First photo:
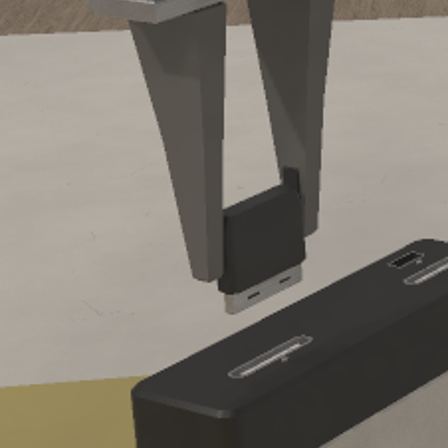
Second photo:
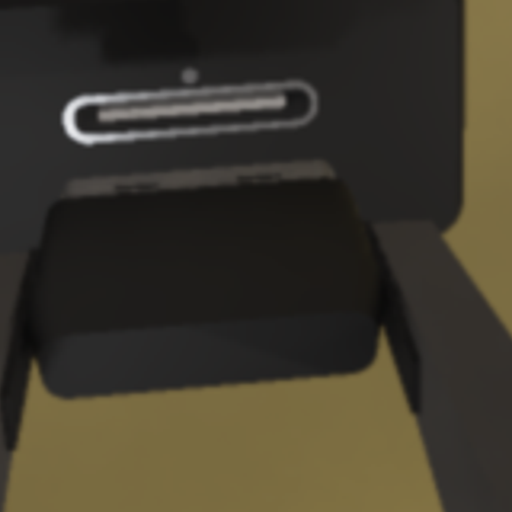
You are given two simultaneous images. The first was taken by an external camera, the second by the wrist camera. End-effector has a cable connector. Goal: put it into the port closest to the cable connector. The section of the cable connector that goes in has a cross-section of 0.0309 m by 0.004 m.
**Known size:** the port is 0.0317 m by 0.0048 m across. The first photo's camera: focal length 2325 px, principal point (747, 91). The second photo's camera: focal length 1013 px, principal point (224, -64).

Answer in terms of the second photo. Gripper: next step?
It's lined up and straight, so slide it straight in.
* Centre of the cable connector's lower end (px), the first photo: (264, 296)
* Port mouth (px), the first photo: (271, 356)
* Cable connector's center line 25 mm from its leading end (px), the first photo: (257, 214)
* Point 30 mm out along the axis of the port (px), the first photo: (262, 259)
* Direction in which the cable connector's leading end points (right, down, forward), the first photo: [0.02, 0.96, 0.29]
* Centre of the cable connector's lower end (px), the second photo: (198, 184)
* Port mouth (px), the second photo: (192, 111)
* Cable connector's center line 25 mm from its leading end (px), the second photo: (207, 323)
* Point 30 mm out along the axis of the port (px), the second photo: (200, 236)
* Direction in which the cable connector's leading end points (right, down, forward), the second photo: [-0.06, -0.26, 0.96]
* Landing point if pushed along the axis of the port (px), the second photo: (193, 113)
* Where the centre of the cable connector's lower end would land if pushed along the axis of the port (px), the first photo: (270, 356)
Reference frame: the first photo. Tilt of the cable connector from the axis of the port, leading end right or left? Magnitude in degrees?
0 deg
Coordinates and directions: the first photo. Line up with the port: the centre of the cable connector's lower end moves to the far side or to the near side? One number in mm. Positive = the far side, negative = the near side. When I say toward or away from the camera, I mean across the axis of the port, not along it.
-0.1
